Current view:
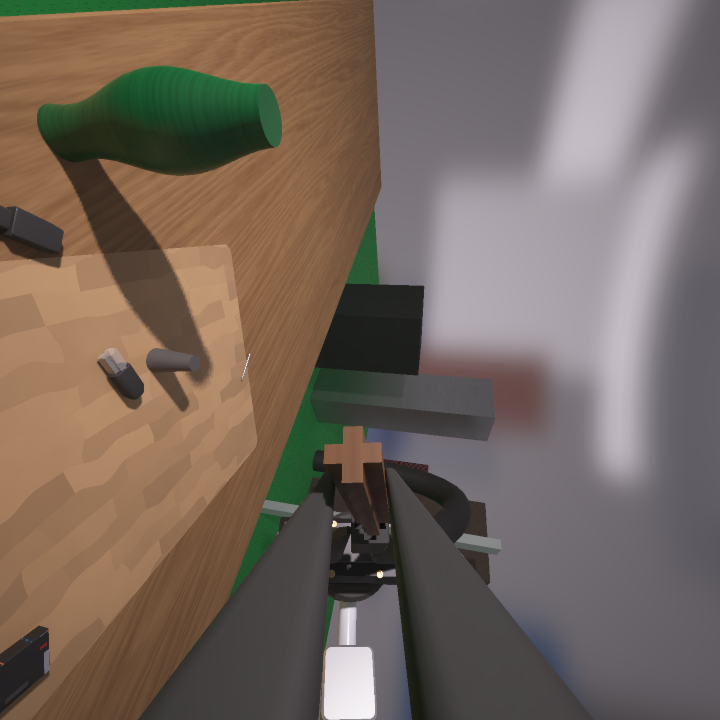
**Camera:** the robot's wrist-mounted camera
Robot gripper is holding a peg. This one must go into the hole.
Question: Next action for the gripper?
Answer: Tilt the peg's back end 6.9° to the right, pivoting on its tip. Move the peg 1.6 mm toward the top of the picture. Then guide it straight in.
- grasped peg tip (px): (373, 516)
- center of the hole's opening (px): (370, 522)
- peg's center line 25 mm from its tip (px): (368, 503)
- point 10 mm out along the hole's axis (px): (371, 518)
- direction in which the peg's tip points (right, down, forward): [0.11, 0.58, 0.81]
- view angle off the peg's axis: 11.4°
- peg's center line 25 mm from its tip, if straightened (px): (376, 502)
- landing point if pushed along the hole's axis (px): (371, 526)
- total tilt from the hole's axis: 6.9°
